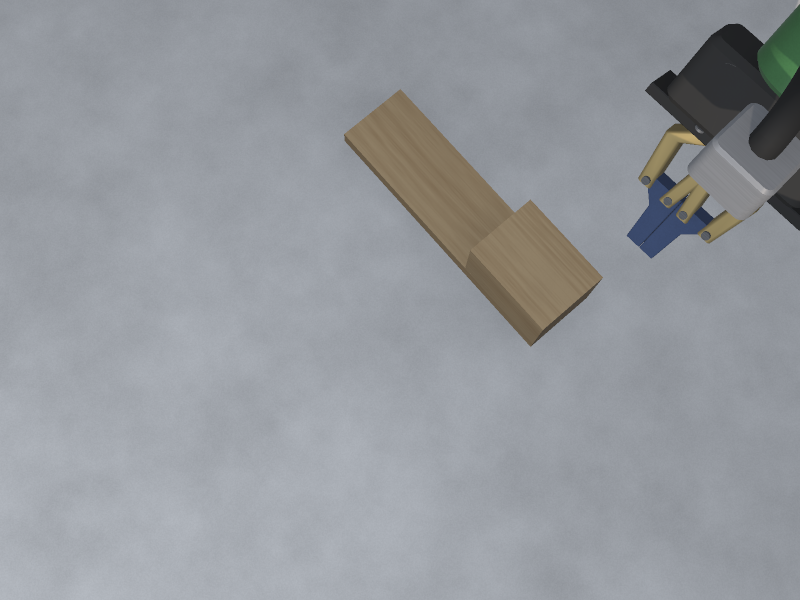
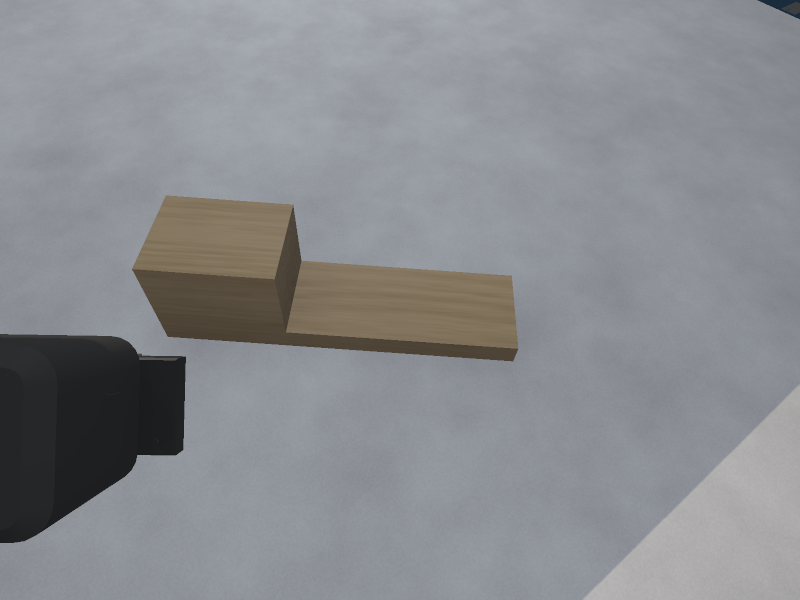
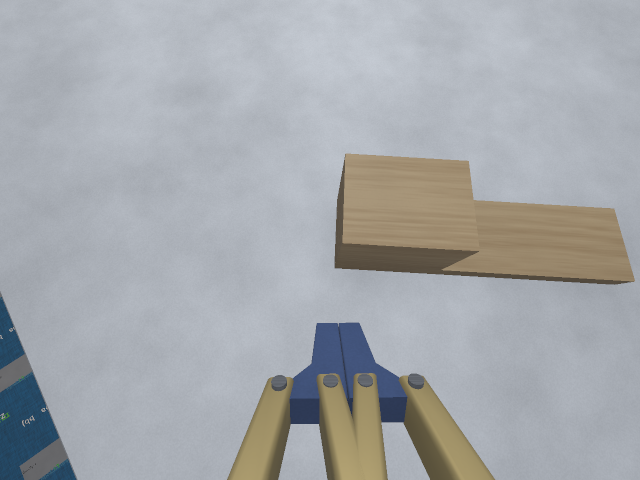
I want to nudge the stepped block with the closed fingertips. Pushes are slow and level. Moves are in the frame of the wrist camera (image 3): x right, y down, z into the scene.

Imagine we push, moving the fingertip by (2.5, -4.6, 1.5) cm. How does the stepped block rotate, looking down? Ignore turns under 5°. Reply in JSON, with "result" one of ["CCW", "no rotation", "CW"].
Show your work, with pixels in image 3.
The push goes from (337, 332) to (390, 224).
In image 3, it goes mostly up.
The center of mass is at (435, 227). Projected to the push's height, it's at (446, 218).
The push's line passes left of the center of mass.
Pushing up, left of the center of mass, turns it clockwise.
Answer: {"result": "CW"}
